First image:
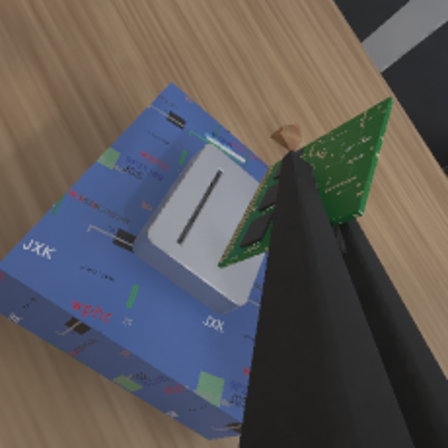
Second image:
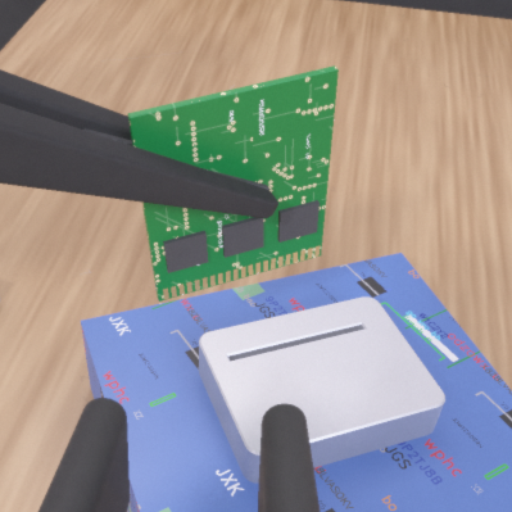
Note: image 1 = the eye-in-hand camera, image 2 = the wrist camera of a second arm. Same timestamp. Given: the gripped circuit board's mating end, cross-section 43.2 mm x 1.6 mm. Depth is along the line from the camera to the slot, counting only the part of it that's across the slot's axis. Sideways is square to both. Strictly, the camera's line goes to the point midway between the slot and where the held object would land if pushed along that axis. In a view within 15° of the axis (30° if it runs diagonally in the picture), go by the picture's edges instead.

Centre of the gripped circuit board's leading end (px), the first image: [246, 213]
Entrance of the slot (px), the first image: [202, 203]
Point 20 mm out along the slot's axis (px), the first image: [230, 180]
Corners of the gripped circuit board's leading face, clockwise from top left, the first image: [267, 168], [270, 171], [221, 268], [217, 264]
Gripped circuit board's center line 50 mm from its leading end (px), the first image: [371, 151]
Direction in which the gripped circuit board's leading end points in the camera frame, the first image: [-0.64, 0.36, 0.68]
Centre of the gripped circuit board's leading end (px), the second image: [240, 276]
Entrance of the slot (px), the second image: [298, 341]
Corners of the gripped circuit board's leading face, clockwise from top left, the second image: [158, 297], [317, 252], [320, 256], [160, 301]
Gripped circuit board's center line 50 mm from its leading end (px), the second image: [236, 101]
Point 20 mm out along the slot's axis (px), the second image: [305, 291]
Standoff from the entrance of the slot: 35.6 mm
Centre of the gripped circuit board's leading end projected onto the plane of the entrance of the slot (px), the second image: [234, 370]
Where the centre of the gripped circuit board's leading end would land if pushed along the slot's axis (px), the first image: [190, 252]
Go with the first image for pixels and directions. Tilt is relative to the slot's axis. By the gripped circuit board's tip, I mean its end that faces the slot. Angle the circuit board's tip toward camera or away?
toward
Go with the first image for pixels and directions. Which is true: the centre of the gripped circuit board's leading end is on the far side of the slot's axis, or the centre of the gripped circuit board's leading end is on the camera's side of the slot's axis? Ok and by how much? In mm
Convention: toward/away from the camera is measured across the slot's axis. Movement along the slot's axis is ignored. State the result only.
Camera's side, 19.2 mm
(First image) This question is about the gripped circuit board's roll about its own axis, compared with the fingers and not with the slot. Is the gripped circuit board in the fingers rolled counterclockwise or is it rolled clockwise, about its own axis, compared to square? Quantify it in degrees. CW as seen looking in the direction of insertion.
0°
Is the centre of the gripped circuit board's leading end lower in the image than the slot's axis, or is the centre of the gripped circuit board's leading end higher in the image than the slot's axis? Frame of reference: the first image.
Lower
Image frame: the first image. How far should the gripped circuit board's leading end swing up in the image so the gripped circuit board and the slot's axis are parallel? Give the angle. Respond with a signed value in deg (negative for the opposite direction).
-5
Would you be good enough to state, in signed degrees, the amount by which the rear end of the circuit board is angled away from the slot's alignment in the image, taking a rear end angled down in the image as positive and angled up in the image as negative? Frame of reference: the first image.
+5°
